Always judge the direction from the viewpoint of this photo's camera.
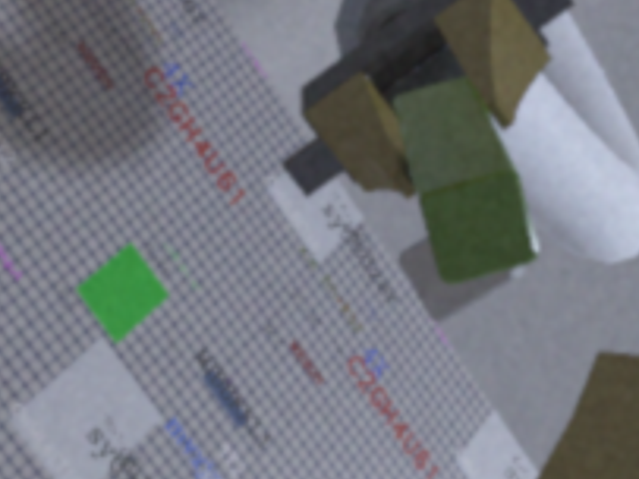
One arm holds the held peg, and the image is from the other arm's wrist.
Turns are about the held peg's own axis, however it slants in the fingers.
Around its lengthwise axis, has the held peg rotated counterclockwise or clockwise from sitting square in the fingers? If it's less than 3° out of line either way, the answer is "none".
clockwise
